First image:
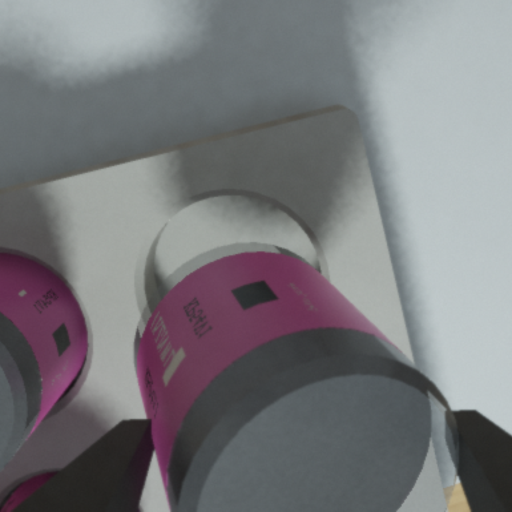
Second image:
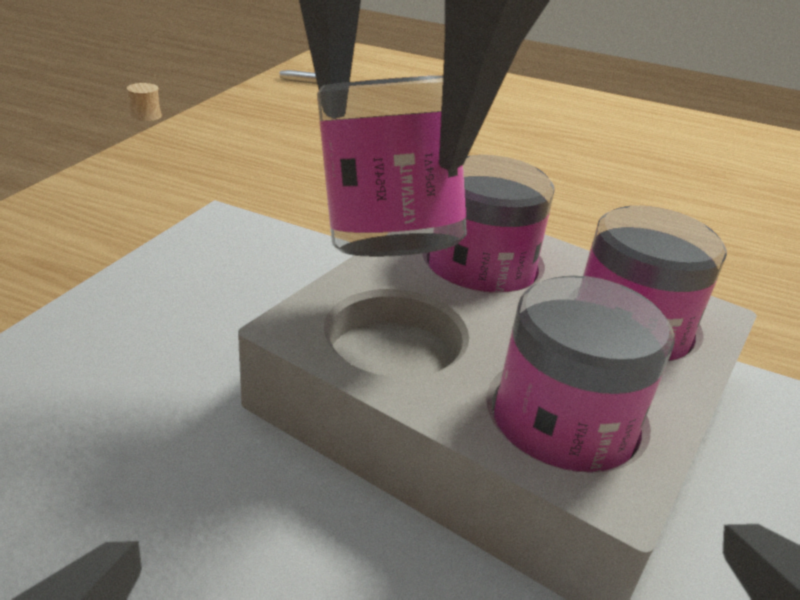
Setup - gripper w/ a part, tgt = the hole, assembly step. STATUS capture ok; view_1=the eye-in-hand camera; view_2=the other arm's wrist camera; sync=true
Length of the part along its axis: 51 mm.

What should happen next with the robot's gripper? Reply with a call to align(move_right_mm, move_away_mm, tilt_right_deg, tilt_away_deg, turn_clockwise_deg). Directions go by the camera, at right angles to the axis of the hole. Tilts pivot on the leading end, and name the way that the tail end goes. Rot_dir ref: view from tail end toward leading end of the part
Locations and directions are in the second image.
align(2.2, -4.1, 10, -19, 0)
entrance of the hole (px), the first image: (231,285)
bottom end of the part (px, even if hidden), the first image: (237,337)
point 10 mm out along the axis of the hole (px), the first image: (227,298)
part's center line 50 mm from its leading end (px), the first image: (330,497)
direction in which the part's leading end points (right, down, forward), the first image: [-0.31, -0.26, 0.91]
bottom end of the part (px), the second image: (399,244)
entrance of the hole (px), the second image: (396,329)
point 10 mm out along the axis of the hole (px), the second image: (399,305)
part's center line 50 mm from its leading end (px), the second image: (387,84)
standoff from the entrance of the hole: 31.5 mm
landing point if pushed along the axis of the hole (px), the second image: (391,321)
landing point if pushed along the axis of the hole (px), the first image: (249,291)
